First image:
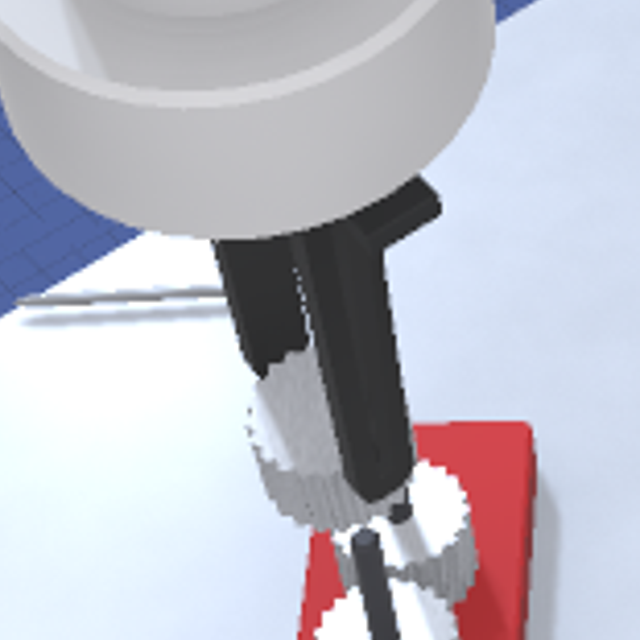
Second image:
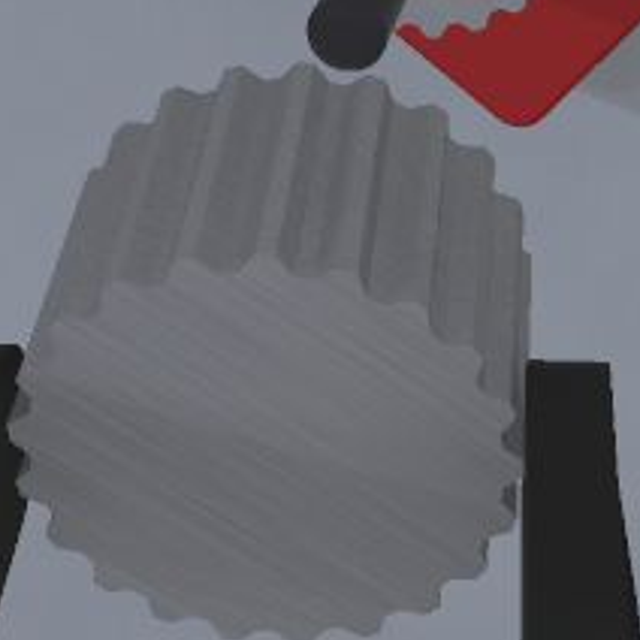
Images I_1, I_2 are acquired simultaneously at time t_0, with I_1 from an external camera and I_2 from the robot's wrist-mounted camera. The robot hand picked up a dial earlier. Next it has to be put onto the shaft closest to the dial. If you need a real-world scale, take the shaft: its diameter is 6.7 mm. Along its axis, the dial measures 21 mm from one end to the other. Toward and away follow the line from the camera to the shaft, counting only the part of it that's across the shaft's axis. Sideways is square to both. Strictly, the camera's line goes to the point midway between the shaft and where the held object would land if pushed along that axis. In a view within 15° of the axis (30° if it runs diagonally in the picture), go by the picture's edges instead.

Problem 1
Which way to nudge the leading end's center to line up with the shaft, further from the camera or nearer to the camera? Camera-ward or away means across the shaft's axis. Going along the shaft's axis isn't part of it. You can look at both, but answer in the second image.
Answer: nearer
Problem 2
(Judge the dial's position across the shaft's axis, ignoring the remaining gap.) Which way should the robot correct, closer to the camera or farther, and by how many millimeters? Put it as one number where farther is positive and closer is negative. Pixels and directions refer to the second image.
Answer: -1.8 mm
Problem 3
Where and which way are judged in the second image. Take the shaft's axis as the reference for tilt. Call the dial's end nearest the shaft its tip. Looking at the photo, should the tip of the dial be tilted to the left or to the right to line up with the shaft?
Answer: To the right.
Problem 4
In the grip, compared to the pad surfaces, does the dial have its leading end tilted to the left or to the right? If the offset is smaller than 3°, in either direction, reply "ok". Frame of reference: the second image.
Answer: ok
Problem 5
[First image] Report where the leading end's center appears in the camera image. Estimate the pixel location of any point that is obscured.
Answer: (340, 465)
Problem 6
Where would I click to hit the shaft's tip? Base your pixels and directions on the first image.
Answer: (364, 536)
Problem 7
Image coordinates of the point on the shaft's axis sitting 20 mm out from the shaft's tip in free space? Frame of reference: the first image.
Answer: (351, 476)
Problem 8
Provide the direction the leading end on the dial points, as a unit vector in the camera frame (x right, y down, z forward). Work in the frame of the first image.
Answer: [0.06, 0.59, 0.80]
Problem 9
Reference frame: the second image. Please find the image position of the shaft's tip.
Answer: (343, 41)
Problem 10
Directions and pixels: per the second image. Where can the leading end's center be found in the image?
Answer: (303, 259)
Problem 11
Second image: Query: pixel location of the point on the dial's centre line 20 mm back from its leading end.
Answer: (268, 449)
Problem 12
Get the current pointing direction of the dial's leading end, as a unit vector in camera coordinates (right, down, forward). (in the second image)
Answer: [0.06, -0.59, 0.80]
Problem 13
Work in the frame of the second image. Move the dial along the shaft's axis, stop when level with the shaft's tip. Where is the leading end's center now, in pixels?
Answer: (379, 79)
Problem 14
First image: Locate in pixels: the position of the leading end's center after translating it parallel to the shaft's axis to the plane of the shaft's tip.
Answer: (359, 553)
